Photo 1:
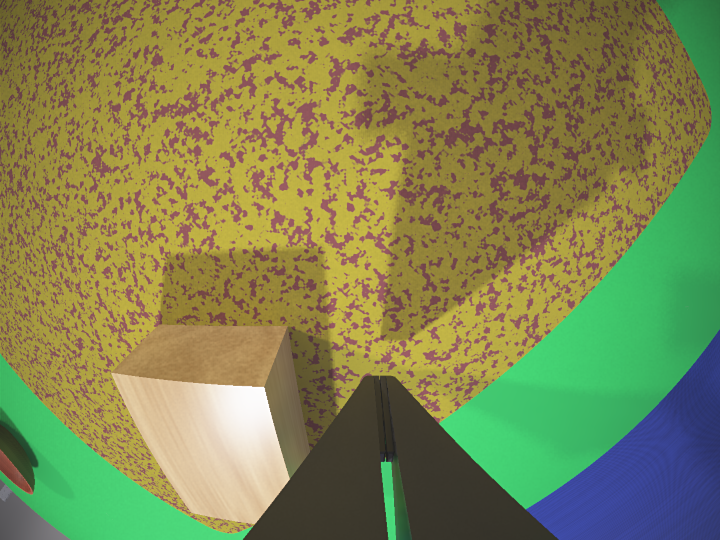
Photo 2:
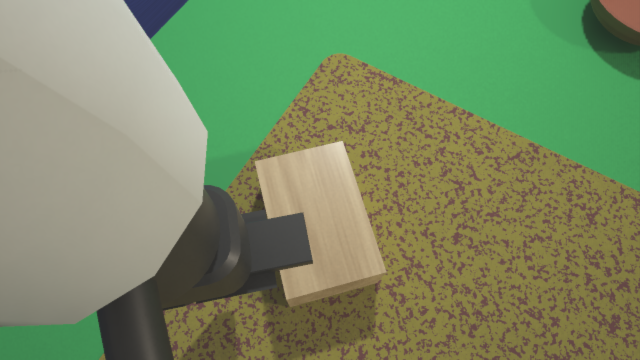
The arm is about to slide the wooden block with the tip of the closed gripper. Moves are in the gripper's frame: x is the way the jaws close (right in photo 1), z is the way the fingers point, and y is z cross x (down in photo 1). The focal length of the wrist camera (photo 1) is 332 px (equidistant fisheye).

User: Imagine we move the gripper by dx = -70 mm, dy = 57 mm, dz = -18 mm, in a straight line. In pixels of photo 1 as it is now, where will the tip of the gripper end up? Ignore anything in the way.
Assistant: (212, 490)

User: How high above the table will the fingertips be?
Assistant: 32 mm

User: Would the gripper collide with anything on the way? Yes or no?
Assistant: Yes
